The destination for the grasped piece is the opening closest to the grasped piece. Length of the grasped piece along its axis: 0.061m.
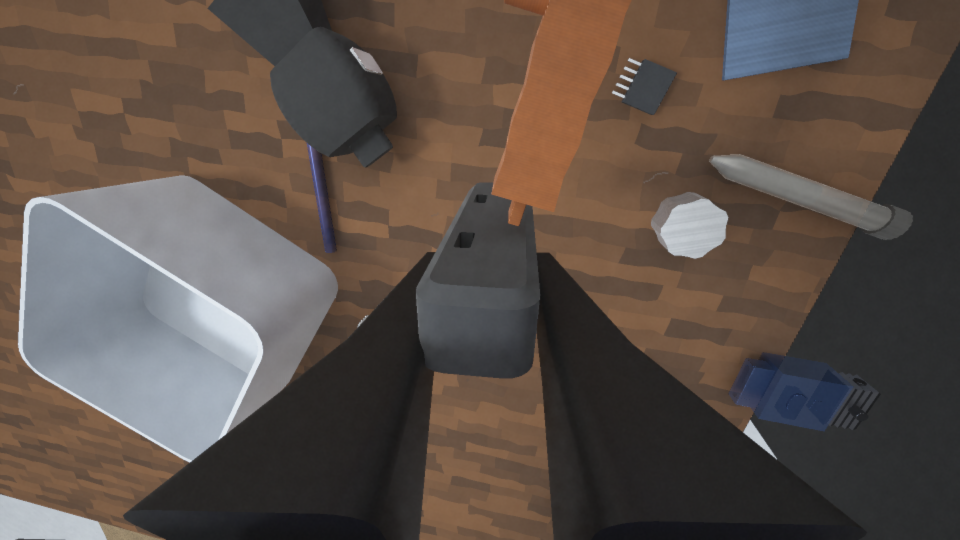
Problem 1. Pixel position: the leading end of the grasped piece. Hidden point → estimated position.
(513, 218)
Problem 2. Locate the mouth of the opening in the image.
(464, 239)
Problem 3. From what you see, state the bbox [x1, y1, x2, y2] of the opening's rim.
[452, 231, 475, 248]
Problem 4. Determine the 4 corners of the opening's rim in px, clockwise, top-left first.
(459, 231), (475, 232), (470, 248), (452, 247)
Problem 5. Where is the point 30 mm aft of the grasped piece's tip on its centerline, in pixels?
(566, 56)
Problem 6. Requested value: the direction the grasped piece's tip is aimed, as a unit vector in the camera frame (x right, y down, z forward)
[-0.26, 0.85, 0.46]
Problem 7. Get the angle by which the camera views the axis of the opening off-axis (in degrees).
69°
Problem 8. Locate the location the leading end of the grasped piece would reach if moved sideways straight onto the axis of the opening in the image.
(464, 222)
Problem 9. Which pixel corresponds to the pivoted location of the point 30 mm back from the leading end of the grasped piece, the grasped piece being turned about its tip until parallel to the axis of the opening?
(523, 49)
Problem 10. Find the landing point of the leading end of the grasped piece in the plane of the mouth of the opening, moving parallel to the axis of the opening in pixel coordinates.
(512, 235)
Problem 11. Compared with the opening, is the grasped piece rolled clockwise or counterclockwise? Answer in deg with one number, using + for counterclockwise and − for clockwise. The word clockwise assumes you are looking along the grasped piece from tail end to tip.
2
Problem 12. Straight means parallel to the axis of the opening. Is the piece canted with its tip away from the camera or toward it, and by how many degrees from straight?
Tip away from the camera, 2°
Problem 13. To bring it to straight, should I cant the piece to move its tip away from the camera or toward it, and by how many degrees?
Tip toward the camera, 2°
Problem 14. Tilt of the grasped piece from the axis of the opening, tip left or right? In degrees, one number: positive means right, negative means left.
-14
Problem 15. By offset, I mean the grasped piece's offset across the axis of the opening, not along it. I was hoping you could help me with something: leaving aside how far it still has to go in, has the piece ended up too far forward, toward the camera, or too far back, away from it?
back
